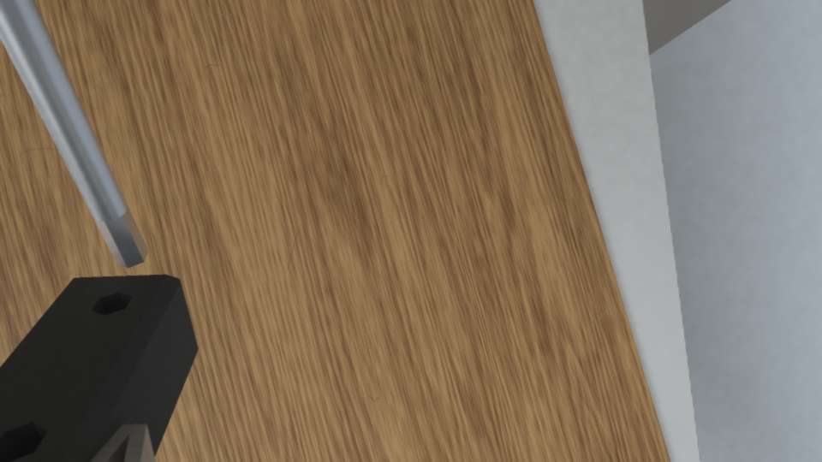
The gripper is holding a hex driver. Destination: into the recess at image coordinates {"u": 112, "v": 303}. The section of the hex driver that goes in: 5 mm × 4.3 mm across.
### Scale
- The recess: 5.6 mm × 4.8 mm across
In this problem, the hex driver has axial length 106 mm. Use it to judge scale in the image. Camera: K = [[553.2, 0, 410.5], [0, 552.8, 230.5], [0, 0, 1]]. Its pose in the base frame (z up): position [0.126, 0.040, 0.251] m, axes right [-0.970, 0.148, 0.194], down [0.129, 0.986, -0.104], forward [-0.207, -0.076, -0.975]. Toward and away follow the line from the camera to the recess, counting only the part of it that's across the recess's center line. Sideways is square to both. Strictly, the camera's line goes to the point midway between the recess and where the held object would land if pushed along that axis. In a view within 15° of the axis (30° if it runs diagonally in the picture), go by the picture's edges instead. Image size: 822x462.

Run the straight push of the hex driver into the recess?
No. Swing the hex driver's rear end 6° to the right and 10° further from the camera, pivoting on its leading end. Move the hex driver 0.005 m to the left and 0.009 m nearer to the camera. Then guide it straight in.
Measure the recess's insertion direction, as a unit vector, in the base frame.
[0.00, 0.82, -0.58]
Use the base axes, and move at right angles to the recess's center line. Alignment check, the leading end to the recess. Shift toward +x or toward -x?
+x
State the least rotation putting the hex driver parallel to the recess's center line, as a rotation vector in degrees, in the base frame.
[11, -2, -2]
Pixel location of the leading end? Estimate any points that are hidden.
(133, 258)
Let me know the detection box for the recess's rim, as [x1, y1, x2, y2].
[92, 292, 131, 314]
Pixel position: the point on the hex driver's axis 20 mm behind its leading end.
(83, 154)
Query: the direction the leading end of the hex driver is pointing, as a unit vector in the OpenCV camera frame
[0.01, 0.75, 0.67]
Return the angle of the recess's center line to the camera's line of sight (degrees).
58
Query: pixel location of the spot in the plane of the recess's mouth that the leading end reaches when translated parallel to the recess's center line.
(135, 265)
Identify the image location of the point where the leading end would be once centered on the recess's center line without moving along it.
(109, 295)
